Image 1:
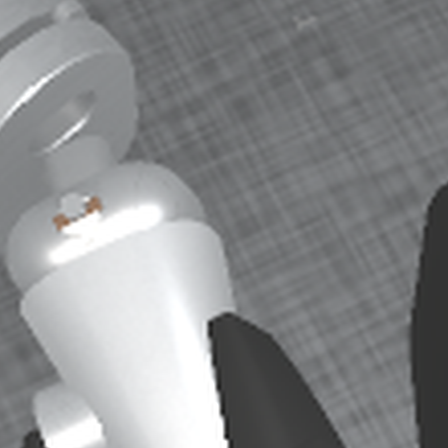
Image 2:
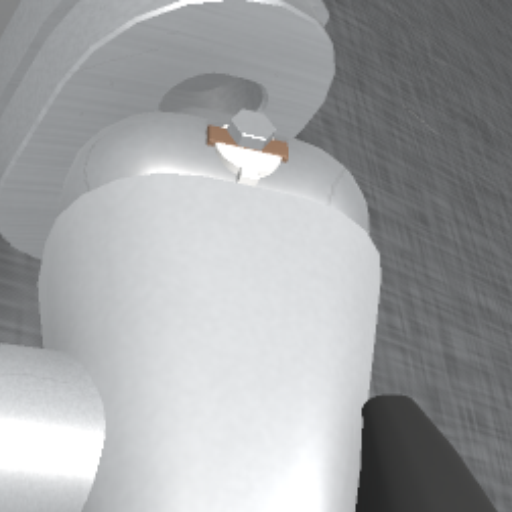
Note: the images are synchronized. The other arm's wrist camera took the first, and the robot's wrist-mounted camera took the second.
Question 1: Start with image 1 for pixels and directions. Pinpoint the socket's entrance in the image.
(63, 123)

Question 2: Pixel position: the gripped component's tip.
(72, 153)

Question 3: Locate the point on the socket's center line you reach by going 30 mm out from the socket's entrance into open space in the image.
(190, 253)

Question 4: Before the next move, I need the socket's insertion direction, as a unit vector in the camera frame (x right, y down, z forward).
[-0.68, -0.70, 0.22]

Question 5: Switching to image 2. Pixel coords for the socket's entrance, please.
(213, 106)

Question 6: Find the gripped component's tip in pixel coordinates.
(208, 135)

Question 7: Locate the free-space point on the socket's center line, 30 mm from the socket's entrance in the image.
(302, 327)

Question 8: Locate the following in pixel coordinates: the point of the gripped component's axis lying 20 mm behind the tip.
(206, 269)

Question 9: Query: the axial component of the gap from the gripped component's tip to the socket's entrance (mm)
5

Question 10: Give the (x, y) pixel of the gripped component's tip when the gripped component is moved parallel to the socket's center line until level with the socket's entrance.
(196, 106)

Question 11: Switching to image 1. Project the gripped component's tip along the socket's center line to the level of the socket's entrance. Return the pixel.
(53, 133)

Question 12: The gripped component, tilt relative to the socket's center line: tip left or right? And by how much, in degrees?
20.4° right

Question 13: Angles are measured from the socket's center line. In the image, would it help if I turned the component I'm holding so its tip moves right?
No

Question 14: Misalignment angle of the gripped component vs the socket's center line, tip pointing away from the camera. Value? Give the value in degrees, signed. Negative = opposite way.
5.6

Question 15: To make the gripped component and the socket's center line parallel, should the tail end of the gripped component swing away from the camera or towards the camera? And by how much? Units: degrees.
5.6° away

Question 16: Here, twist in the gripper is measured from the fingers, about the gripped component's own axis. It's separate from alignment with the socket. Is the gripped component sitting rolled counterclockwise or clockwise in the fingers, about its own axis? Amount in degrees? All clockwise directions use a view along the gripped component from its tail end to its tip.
17.1° clockwise

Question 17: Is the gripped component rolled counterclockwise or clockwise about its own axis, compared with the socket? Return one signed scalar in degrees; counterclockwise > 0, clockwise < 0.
16.6

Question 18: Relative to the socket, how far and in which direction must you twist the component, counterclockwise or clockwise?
Twist it 16.6° clockwise.

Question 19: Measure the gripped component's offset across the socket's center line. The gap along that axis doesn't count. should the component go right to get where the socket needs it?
yes

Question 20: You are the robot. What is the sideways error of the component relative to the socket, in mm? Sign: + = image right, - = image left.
-2 mm

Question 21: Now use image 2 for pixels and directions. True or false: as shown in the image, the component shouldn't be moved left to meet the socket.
True

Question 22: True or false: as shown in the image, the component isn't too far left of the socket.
False
